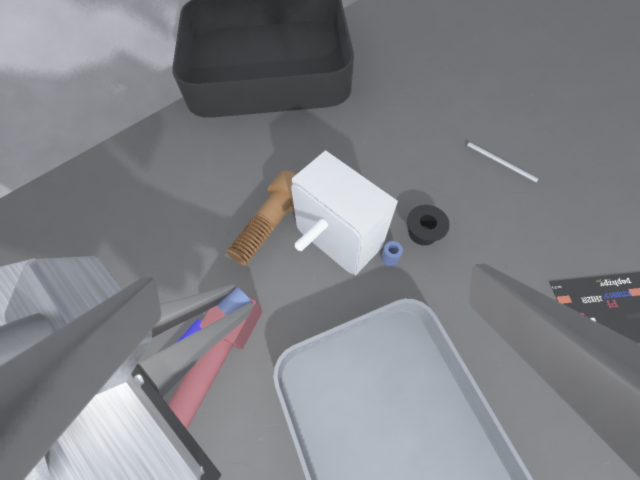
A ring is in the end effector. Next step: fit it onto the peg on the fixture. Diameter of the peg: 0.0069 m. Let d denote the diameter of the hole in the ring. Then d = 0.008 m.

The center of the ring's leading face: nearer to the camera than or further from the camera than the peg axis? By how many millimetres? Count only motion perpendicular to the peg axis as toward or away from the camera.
Hard to tell from this view: probably between 7.0 mm nearer and 4.0 mm further. I'd look again from closer, or from another side.
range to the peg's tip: 22.6 cm
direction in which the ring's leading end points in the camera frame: [0.69, -0.65, 0.31]
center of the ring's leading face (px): (245, 294)
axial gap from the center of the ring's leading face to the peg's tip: 44.5 mm
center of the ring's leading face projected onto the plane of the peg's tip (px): (295, 247)
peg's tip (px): (297, 248)
